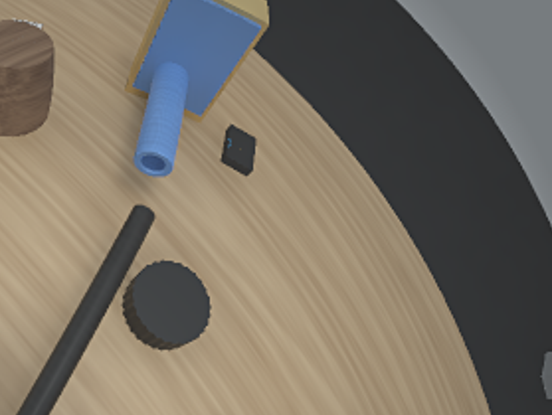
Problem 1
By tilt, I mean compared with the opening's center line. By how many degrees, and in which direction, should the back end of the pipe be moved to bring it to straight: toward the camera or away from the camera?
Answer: 2.7°, away from the camera

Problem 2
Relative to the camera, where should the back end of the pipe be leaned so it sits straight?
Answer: Away from the camera

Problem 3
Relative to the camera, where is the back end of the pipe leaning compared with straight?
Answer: Toward the camera

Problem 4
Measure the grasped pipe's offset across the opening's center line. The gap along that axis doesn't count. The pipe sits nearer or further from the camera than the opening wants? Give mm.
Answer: Nearer, 3.5 mm.

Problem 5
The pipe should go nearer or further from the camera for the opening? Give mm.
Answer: Further, 3.5 mm.

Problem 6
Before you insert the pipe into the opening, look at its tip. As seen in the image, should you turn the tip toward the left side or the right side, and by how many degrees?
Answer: The left side, 10.9 degrees

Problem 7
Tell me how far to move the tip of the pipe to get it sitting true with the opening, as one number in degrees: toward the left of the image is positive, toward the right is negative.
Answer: 10.9°

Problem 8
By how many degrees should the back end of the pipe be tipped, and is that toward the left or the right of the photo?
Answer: 10.9°, toward the right.
